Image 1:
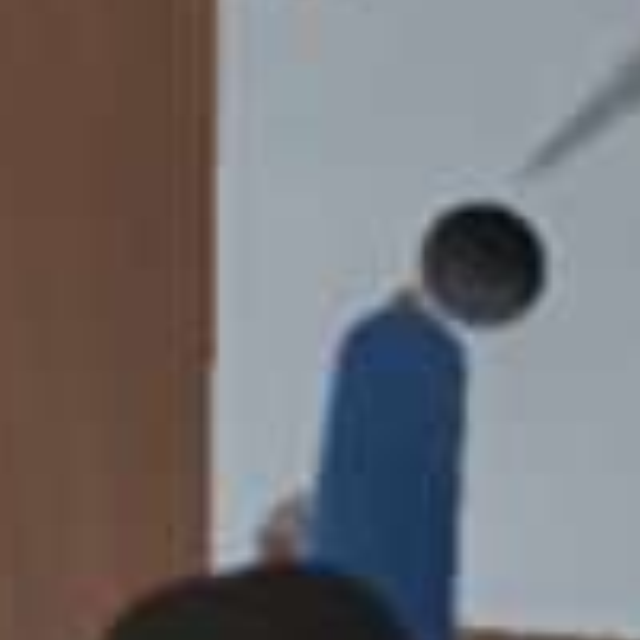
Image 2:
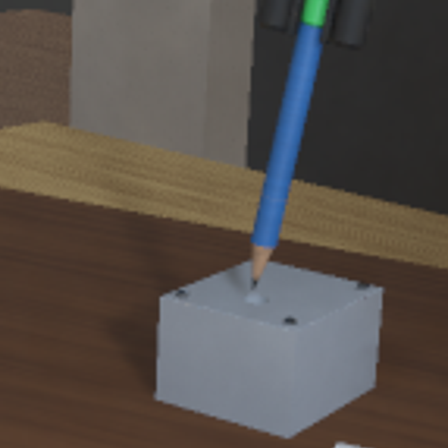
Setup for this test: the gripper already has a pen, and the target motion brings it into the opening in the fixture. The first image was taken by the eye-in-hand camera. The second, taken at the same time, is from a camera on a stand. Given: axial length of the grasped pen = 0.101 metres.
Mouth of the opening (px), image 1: [482, 265]
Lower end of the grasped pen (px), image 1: [409, 291]
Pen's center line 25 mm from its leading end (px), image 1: [395, 418]
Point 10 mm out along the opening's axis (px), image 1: [460, 296]
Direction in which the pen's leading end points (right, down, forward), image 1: [0.00, -0.35, 0.94]
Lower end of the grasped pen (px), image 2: [253, 289]
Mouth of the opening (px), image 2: [256, 299]
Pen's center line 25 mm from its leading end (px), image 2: [269, 219]
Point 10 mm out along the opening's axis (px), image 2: [258, 271]
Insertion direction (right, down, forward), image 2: [-0.06, 0.95, 0.29]
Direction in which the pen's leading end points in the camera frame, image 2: [-0.22, 0.95, 0.22]
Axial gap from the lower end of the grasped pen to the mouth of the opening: 4.9 mm
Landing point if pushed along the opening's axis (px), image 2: [252, 303]
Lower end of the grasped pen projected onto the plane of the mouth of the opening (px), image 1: [421, 276]
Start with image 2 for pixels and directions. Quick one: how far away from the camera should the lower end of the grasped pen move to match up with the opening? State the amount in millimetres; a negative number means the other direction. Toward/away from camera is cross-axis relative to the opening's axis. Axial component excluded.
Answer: +4.4
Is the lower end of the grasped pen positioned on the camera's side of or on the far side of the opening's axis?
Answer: Camera's side
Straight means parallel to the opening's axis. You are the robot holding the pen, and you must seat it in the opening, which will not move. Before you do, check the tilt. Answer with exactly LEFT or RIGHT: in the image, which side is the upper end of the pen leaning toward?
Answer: RIGHT
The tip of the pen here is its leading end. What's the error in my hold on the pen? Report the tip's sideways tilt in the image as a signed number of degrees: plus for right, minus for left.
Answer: -9°
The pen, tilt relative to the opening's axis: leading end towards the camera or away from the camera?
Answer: Towards
